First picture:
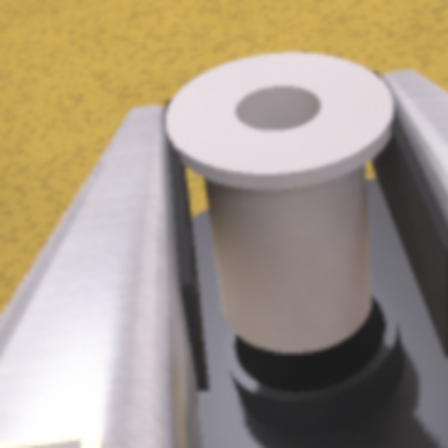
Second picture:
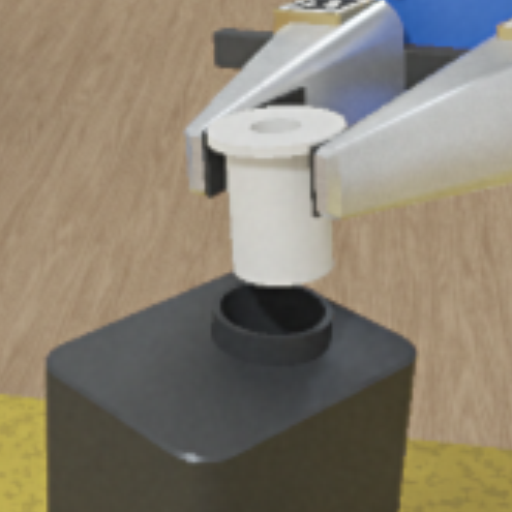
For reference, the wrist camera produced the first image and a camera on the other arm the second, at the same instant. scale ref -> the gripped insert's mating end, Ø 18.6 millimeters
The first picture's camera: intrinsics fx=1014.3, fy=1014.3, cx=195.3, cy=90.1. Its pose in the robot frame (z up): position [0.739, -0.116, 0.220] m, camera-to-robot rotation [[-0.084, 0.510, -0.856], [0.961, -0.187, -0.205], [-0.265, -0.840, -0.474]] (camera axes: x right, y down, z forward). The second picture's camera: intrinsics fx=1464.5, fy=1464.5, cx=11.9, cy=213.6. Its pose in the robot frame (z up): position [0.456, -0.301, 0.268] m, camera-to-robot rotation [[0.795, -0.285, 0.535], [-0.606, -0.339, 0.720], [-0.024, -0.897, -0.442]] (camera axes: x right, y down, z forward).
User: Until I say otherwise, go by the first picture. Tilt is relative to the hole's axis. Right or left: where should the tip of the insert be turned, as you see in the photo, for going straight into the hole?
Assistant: right
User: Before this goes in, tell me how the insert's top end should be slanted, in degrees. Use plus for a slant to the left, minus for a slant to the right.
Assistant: +8.3°
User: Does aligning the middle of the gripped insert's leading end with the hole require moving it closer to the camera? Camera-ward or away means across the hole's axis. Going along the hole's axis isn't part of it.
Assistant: No
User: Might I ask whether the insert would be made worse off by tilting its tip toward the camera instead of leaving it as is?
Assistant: No
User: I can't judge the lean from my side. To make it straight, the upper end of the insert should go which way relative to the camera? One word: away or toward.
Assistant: away
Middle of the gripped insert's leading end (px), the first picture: (295, 297)
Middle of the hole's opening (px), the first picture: (309, 332)
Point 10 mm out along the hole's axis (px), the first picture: (292, 274)
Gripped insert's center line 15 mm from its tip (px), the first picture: (286, 201)
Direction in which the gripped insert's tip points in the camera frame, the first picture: [0.12, 0.86, 0.50]
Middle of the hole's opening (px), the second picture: (272, 307)
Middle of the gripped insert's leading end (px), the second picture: (283, 266)
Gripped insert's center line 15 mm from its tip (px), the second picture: (279, 191)
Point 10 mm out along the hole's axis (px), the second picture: (275, 261)
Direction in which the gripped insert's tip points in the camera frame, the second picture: [0.11, 0.94, 0.33]
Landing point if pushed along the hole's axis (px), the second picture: (280, 303)
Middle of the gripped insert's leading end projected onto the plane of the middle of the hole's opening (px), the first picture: (309, 345)
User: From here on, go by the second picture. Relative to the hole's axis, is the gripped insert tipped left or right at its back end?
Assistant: Left
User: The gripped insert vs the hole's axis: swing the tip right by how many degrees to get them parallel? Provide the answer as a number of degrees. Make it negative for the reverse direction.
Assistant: -6.3
